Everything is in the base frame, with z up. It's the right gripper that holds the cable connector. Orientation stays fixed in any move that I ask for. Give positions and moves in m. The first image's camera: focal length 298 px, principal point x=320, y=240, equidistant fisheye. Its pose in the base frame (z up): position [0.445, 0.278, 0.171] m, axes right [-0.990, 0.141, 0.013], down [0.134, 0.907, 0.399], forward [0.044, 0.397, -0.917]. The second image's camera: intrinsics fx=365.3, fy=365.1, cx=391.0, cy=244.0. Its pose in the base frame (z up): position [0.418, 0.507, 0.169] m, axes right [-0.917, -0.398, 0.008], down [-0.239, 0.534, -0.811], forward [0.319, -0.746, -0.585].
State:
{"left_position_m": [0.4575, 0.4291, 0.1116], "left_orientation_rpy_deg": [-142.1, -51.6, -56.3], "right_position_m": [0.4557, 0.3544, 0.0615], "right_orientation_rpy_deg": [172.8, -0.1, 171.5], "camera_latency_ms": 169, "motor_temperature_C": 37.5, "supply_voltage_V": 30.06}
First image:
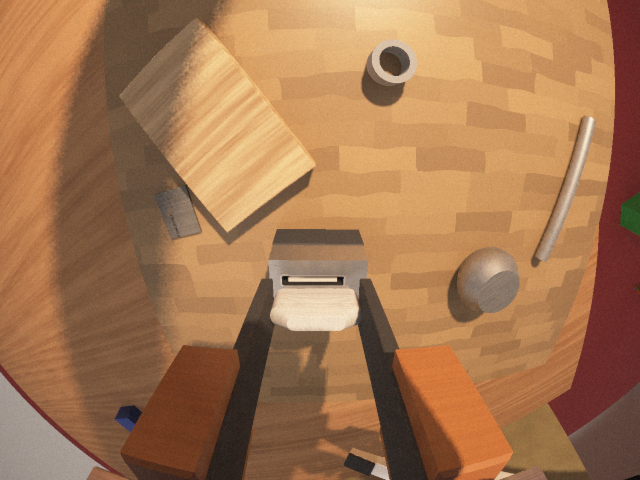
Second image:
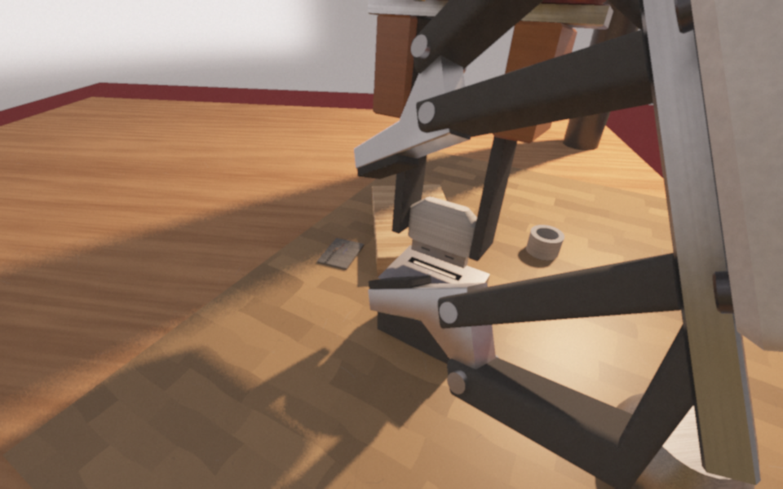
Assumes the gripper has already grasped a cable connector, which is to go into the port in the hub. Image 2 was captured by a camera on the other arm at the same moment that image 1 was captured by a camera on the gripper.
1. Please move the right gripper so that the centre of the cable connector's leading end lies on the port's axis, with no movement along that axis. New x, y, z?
[0.4574, 0.3541, 0.0615]
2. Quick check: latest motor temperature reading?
37.5 C
